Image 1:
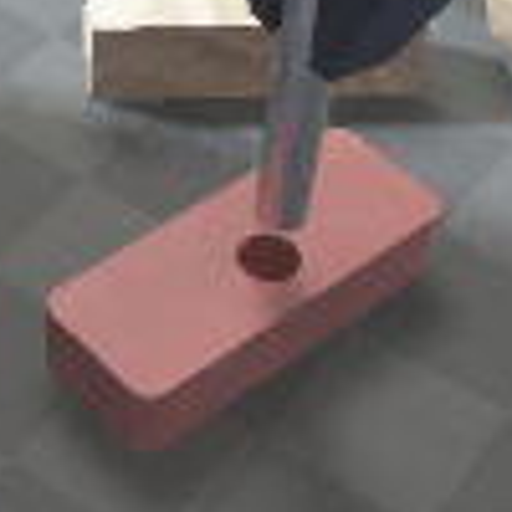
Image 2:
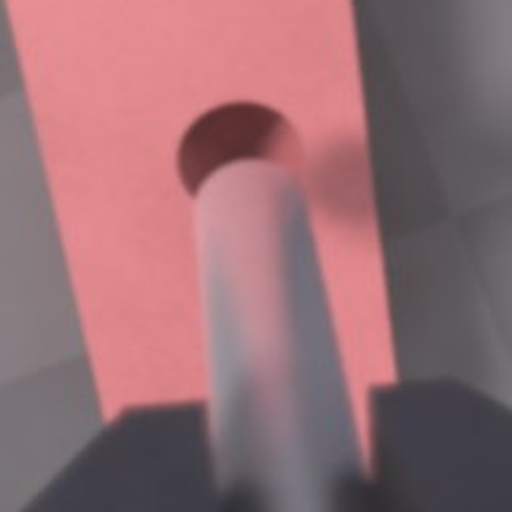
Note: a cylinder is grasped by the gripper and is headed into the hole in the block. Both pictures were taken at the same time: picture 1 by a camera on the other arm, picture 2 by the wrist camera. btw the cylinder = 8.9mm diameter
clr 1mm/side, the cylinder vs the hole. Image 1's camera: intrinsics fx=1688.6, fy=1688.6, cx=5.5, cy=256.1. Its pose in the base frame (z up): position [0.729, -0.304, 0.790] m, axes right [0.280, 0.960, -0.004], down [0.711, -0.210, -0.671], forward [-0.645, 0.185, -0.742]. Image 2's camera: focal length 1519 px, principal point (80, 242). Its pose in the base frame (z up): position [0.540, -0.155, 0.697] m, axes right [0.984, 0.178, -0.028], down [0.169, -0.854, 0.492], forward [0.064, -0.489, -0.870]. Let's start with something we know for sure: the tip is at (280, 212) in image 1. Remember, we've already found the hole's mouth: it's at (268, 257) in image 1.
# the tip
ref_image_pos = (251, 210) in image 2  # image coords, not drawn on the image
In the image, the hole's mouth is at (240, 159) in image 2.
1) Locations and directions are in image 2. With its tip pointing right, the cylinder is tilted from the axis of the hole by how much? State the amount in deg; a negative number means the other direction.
0
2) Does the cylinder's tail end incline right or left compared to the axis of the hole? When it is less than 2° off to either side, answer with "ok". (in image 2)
ok
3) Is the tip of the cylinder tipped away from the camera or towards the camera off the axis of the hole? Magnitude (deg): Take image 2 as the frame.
0°
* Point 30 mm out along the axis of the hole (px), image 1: (290, 126)
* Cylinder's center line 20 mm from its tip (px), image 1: (295, 123)
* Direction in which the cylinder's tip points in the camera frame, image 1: [0.00, 0.67, 0.74]
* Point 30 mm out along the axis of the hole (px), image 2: (268, 356)
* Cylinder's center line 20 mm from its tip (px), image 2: (272, 352)
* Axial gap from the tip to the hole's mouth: 10.5 mm
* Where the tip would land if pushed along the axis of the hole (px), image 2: (242, 151)
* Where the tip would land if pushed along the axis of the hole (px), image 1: (272, 256)
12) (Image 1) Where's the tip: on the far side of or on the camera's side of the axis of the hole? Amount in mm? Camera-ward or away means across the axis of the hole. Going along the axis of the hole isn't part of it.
0.4 mm to the far side
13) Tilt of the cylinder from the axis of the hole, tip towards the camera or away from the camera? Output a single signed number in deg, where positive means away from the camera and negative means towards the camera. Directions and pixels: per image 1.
0
